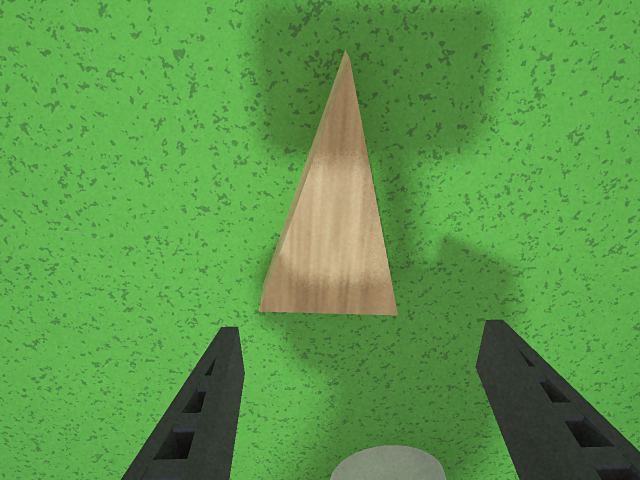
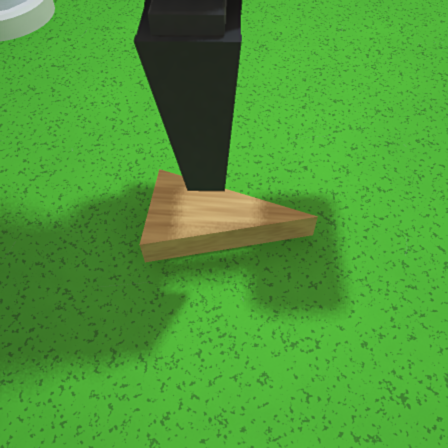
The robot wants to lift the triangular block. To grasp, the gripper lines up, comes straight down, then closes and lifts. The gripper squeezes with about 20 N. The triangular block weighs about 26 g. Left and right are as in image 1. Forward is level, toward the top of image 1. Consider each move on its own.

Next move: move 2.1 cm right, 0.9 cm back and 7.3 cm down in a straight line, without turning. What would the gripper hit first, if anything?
The triangular block

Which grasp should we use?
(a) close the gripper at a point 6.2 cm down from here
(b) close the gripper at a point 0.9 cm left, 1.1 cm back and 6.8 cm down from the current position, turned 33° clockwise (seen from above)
(a)

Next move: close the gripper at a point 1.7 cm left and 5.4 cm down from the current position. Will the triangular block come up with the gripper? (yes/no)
no

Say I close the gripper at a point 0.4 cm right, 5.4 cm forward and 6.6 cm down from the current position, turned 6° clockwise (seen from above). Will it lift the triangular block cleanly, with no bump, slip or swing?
Yes

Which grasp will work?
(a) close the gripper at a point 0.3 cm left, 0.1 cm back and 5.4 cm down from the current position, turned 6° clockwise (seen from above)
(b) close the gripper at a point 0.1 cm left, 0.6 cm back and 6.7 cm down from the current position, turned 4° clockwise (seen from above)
(b)

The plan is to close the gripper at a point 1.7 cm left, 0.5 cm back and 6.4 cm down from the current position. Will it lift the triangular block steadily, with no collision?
No.

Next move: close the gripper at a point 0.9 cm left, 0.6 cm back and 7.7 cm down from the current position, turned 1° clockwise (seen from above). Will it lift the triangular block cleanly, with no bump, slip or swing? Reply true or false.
false
